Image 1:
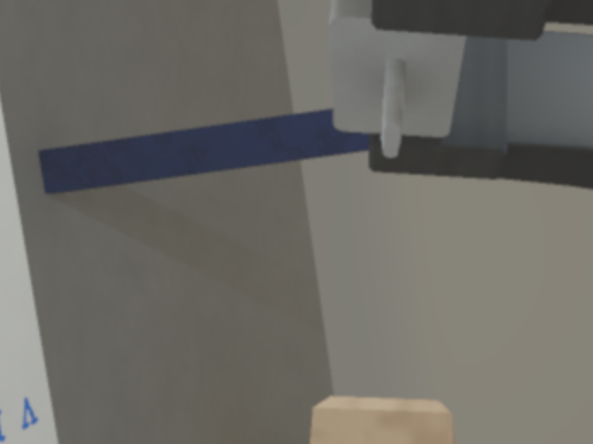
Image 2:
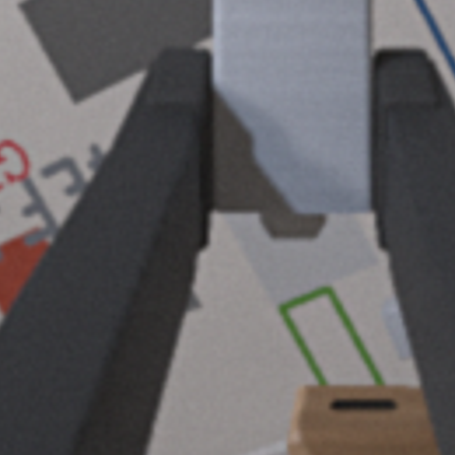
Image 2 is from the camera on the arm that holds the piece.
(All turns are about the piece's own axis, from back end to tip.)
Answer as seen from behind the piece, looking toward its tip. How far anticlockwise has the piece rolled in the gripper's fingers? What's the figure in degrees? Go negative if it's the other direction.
0
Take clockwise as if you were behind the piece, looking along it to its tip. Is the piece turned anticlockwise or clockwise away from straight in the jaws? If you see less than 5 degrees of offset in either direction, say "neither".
neither
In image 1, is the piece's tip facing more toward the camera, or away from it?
toward
